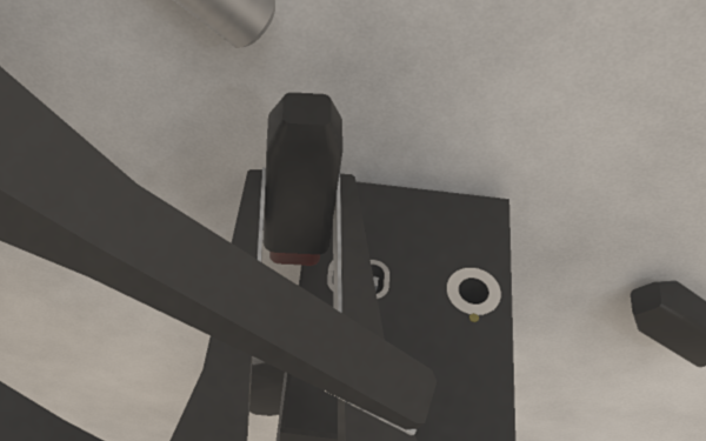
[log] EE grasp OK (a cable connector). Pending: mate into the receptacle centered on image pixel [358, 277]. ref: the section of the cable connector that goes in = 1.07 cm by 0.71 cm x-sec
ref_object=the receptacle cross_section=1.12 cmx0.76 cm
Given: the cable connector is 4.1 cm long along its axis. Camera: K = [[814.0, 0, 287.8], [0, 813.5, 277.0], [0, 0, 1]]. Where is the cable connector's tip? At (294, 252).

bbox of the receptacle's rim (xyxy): [332, 260, 384, 294]
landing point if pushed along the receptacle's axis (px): (293, 263)
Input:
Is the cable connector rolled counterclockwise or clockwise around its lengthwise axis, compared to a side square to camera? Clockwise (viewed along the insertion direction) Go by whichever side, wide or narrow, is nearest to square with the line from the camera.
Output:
counterclockwise
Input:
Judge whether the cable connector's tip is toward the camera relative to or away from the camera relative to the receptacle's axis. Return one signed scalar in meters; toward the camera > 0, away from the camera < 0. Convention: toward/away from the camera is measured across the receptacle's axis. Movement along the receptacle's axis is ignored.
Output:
-0.0012
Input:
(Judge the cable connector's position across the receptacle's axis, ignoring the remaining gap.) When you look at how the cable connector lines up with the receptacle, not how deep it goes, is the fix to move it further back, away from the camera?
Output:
No
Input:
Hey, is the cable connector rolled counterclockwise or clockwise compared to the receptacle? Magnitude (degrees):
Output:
counterclockwise, 5°
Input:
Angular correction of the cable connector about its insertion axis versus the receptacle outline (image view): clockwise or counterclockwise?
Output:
clockwise
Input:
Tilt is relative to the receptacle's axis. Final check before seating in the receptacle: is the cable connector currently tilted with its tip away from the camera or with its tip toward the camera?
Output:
It is tilted with its tip 5° toward the camera.
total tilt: 5°
